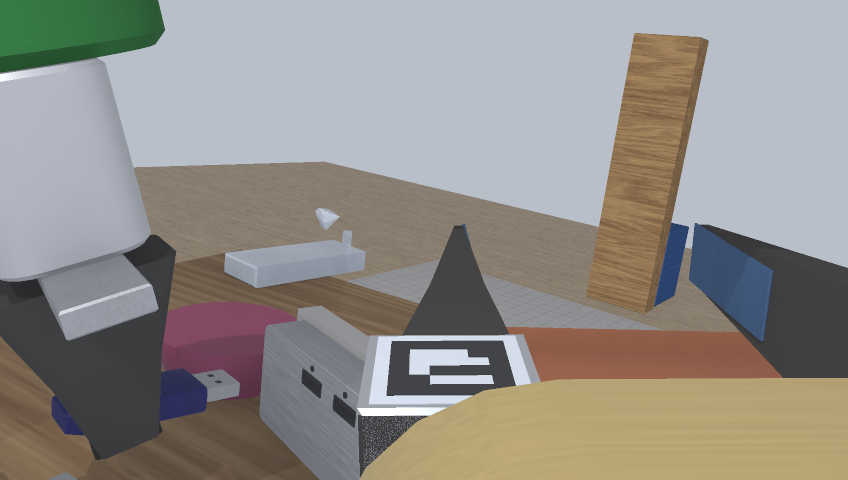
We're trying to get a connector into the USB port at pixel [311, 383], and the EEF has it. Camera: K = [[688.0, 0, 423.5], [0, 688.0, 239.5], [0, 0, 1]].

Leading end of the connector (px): (230, 382)
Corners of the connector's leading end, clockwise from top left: (222, 368), (240, 382), (239, 396), (221, 381)
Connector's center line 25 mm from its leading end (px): (152, 397)
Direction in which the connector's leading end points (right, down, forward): [0.73, -0.03, 0.69]
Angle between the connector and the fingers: 73.0°
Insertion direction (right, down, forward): [0.78, -0.05, 0.62]
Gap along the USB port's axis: 22.3 mm
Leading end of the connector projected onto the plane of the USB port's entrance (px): (293, 370)
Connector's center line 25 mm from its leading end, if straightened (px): (150, 397)
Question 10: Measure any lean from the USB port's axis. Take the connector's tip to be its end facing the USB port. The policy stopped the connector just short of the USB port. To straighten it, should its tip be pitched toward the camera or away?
Its tip should be pitched toward the camera.
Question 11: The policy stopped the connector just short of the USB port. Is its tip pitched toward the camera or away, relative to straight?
Its tip is pitched away from the camera.
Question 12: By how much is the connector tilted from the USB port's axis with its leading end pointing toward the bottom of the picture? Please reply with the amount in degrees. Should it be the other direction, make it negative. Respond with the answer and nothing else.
-0.4
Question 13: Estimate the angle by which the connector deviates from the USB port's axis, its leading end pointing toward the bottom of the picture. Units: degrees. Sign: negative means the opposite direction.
-0.4
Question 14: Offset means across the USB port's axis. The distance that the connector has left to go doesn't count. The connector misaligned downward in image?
No
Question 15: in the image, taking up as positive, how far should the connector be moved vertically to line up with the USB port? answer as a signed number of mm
-5.2 mm
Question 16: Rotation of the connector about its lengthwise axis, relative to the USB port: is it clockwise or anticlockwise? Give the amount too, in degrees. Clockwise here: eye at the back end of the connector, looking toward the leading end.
1.0° anticlockwise
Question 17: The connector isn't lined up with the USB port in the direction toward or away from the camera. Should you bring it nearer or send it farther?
Nearer
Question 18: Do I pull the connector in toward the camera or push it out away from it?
Pull it in toward the camera, 11.2 mm.
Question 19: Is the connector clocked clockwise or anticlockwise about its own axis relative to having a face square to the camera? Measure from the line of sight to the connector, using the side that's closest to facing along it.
Clockwise
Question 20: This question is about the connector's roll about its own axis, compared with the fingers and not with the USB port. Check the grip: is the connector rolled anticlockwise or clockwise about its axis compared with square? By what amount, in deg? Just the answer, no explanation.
0.1° clockwise
